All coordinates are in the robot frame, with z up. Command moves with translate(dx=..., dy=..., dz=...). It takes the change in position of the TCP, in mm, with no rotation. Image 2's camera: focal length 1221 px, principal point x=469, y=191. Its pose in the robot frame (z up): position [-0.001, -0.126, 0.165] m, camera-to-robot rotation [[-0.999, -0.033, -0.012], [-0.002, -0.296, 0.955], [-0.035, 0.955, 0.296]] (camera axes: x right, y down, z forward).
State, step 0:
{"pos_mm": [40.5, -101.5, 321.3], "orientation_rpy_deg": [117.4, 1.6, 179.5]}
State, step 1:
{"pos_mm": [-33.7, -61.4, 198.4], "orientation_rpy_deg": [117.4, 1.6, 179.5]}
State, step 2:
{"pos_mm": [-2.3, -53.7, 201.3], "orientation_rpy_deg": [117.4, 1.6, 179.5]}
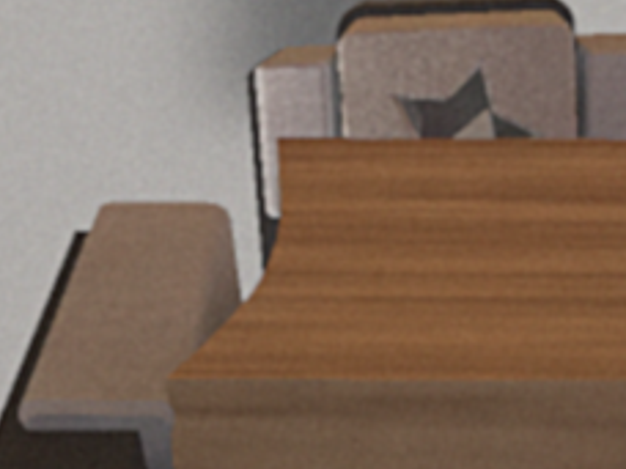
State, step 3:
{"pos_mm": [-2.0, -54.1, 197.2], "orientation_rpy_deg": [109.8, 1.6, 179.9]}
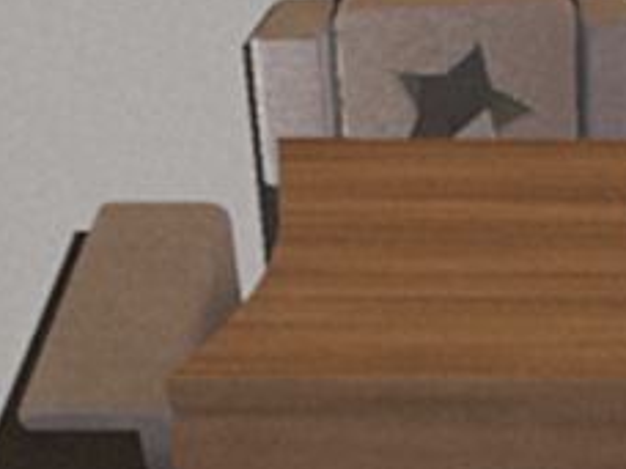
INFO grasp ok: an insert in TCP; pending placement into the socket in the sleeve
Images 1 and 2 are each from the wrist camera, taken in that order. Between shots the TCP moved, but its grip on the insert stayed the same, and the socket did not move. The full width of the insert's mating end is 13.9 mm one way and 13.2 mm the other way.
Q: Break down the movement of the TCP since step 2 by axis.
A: [0.3, -0.4, -4.1]

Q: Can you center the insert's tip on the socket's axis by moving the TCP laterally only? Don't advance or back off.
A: translate(dx=0.0, dy=0.0, dz=0.1)

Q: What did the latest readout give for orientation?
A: [109.8, 1.6, 179.9]
